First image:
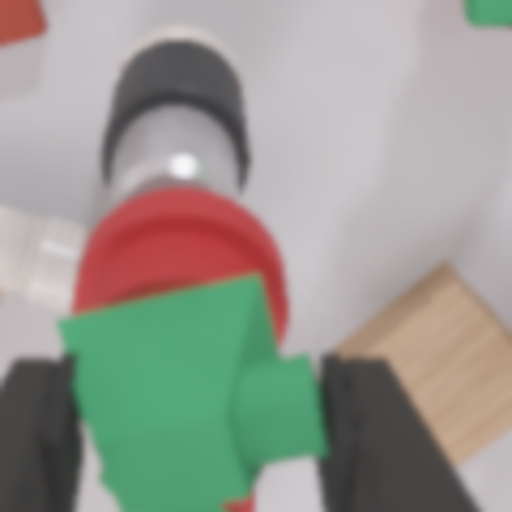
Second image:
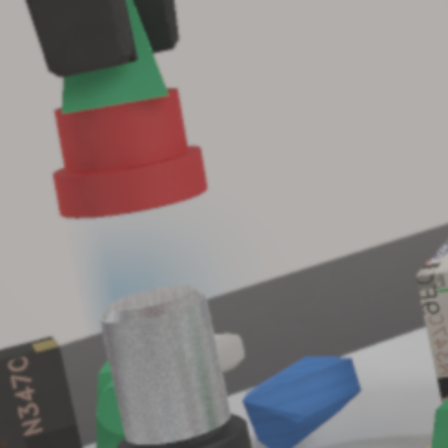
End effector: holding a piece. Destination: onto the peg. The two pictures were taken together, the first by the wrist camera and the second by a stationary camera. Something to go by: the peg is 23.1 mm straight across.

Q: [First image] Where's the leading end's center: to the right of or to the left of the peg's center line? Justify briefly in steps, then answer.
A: Leading end at (181, 284), peg at (172, 227)
Gap along the axis ≈ 20.5 mm
Pushed straight on, it lands at (183, 229)
Its miss has a component of 11.4 px to the right
Scale that way ≈ 5.94 px/mm
Offset = 11.4 / 5.94 = 1.9 mm
Final answer: Right

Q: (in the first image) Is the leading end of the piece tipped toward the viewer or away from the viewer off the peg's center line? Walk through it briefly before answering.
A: Leading end at (181, 284)
30 mm back along its center line: (175, 399)
If it were straight, that would be at (178, 390)
The difference has a component of 8.7 px away from the viewer
At about 6.5 px/mm, that's 8.7 / 6.5 = 1.3 mm
Its tail end leans asin(1.3 / 30) = 2° that way, so its leading end points toward the viewer
Final answer: Toward

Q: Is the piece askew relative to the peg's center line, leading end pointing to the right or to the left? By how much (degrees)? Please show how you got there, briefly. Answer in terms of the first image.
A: Leading end at (181, 284)
30 mm back along its center line: (175, 399)
If it were straight, that would be at (178, 390)
The difference has a component of 2.4 px to the left
At about 7.73 px/mm, that's 2.4 / 7.73 = 0.3 mm
Its tail end leans asin(0.3 / 30) = 1° that way, so its leading end points to the right
Final answer: 1 deg right

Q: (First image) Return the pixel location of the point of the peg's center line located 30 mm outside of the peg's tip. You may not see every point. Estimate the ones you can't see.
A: (167, 312)

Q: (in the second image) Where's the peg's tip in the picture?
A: (150, 297)

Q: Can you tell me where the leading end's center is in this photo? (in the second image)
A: (134, 201)

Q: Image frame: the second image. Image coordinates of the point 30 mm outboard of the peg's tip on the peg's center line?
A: (120, 159)

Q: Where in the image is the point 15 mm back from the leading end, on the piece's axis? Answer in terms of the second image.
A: (121, 132)

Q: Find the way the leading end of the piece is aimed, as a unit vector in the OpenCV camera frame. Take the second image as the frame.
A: [0.17, 0.98, 0.11]

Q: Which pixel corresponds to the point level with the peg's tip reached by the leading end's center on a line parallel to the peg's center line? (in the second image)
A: (154, 295)

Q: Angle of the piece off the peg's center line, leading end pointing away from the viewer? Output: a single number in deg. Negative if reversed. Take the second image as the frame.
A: 1

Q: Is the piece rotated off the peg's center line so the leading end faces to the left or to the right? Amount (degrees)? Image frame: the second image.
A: 2 deg left
